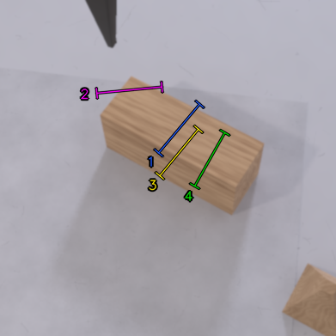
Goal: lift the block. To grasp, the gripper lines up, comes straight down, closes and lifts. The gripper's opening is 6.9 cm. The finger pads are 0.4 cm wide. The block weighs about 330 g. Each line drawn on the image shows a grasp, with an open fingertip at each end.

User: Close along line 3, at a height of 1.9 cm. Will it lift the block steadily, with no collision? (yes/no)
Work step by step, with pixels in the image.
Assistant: Open fingertips: [159, 175] and [198, 129]
Way in: clear.
The fingers overlap it by 4.4 cm from their tips.
Width at the pads: 5.6 cm
Once gripped, the pads press on it head-on.
Weight: about 330 g
Center of mass: [181, 145], 0.1 cm horizontally from the middle of where it's gripped
The pads can hold that.
Answer: yes
